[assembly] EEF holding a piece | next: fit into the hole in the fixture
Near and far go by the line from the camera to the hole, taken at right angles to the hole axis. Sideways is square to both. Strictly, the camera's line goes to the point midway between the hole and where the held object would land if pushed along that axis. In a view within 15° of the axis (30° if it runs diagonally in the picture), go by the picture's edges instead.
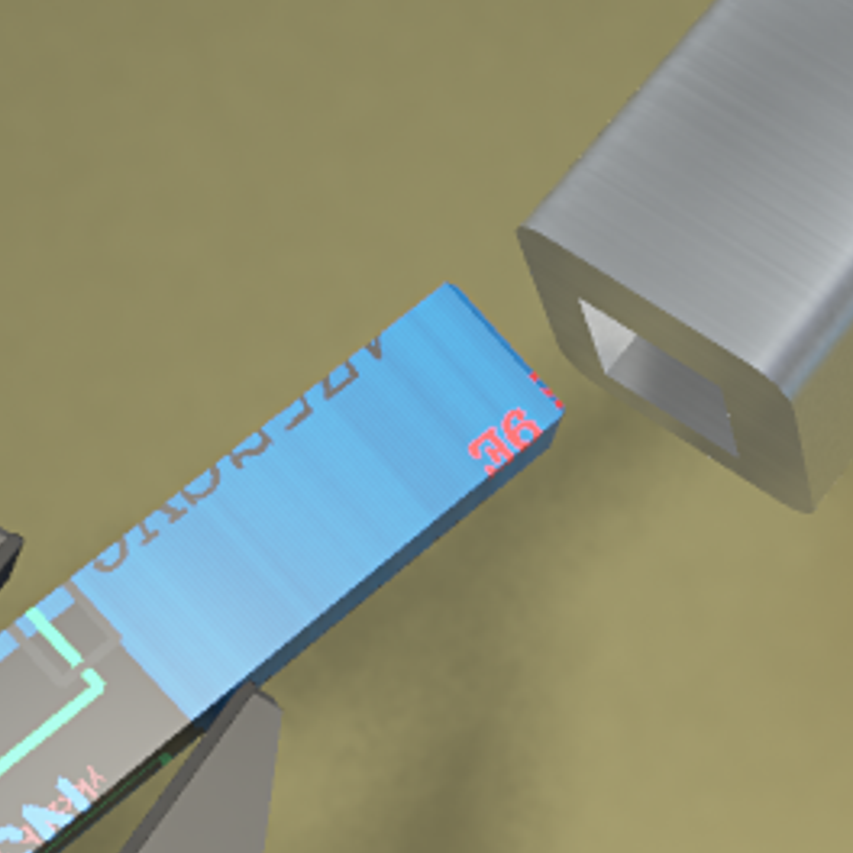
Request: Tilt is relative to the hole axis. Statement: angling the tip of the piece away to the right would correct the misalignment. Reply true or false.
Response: false
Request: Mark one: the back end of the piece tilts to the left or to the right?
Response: left
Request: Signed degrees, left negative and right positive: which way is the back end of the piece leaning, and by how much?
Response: -11°
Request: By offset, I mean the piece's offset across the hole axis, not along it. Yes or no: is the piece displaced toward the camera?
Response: Yes
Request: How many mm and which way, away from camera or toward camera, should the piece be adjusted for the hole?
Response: 11.3 mm away from the camera.
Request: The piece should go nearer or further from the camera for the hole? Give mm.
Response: Further, 11.3 mm.
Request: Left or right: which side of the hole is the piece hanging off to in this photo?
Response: left
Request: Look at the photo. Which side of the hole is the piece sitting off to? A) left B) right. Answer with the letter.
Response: A
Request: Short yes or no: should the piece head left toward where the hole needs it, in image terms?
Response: No
